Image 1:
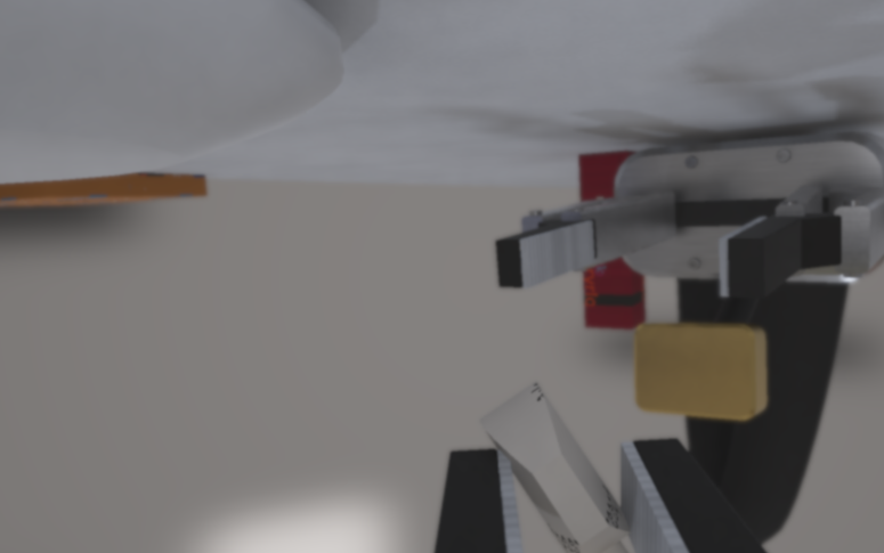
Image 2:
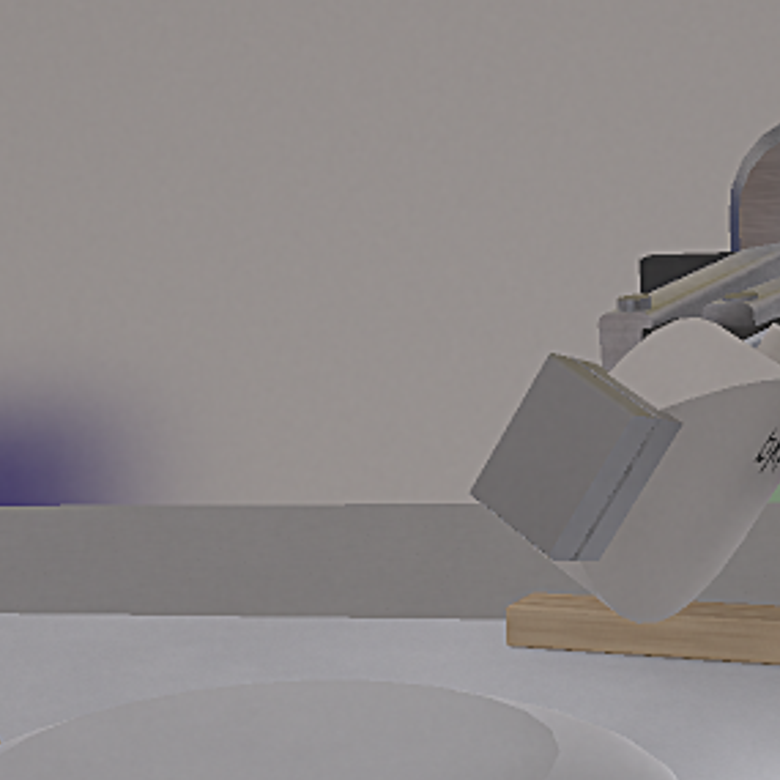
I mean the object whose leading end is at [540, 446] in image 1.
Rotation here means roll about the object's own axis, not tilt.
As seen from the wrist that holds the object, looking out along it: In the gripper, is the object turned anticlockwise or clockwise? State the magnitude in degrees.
31° anticlockwise

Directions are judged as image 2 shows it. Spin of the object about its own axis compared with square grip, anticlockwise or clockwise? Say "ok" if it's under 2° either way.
Clockwise

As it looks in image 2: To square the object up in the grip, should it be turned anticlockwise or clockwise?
Anticlockwise
